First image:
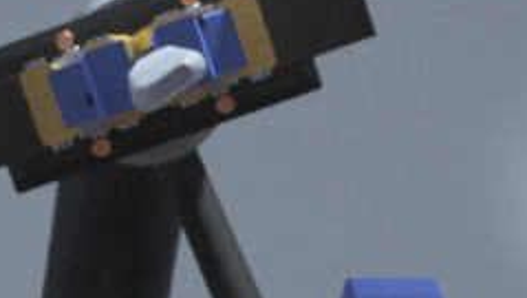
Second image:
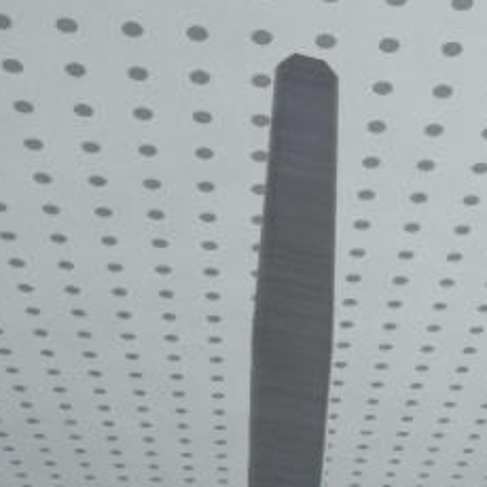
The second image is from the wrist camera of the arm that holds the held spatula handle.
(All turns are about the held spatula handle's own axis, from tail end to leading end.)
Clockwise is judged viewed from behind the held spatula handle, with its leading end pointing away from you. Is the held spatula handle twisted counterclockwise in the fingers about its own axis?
no
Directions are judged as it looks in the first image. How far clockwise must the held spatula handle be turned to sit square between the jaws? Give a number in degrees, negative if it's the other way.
16
